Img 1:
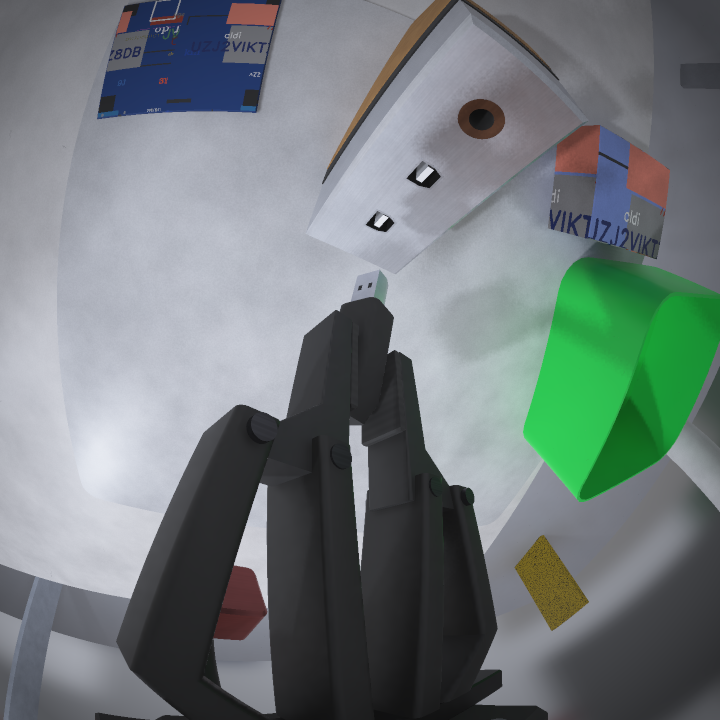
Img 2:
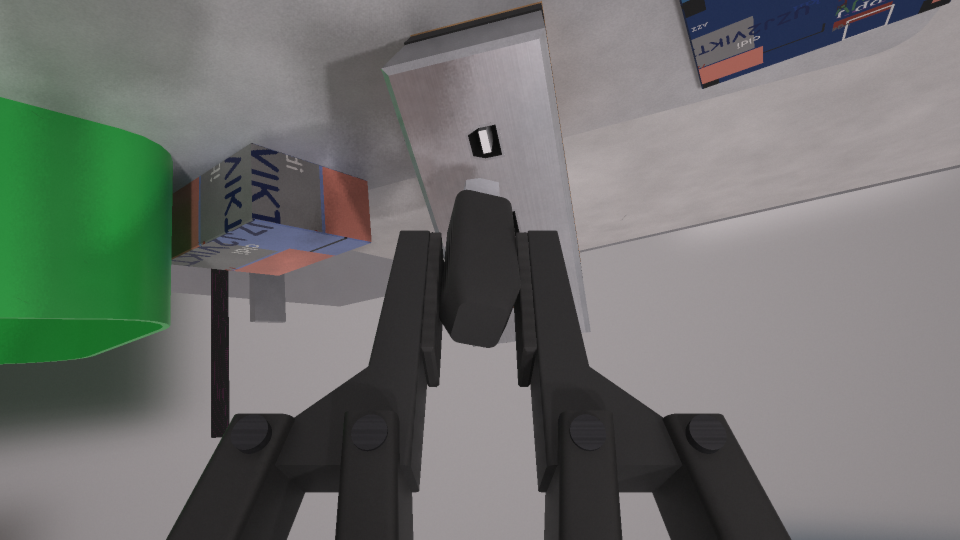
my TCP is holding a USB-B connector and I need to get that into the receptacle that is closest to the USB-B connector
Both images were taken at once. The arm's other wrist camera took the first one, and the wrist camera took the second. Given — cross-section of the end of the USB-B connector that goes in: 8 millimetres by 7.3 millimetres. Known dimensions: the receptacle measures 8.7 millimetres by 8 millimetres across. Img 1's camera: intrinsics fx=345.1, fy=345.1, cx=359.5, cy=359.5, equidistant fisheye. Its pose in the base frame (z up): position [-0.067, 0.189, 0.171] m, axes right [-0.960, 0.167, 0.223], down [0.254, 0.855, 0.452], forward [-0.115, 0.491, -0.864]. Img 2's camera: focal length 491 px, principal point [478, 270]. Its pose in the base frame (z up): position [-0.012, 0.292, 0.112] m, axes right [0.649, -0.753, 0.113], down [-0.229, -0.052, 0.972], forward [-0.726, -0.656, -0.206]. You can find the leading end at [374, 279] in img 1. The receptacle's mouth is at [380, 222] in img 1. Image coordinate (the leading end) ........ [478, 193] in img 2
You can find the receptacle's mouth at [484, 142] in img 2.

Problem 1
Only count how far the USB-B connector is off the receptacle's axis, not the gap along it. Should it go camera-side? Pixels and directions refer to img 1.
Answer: No.
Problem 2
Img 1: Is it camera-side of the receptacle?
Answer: Yes.
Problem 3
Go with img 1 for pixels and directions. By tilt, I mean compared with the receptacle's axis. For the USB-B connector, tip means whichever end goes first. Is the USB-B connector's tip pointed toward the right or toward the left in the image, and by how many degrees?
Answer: Toward the right, 2.8°
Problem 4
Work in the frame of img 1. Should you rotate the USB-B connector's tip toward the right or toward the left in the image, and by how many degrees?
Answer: Toward the left, 2.8°
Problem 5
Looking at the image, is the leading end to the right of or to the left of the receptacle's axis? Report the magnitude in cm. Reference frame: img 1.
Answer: Right, 0.1 cm
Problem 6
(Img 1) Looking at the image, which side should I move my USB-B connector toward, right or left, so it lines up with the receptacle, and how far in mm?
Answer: Left, 1 mm
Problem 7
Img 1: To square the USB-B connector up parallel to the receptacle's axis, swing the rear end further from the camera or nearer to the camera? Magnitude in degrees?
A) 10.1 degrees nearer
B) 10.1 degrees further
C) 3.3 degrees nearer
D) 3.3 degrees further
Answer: D
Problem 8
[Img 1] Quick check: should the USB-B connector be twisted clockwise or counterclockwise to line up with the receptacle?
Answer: counterclockwise
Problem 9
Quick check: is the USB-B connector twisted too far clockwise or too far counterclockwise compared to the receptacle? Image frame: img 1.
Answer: clockwise
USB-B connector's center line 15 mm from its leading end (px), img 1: [365, 319]
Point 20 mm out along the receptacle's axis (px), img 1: [373, 265]
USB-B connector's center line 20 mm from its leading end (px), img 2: [478, 240]
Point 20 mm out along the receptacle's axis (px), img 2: [479, 172]
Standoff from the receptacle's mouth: 2.7 cm
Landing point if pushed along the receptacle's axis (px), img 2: [486, 150]
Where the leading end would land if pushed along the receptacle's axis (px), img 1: [384, 219]
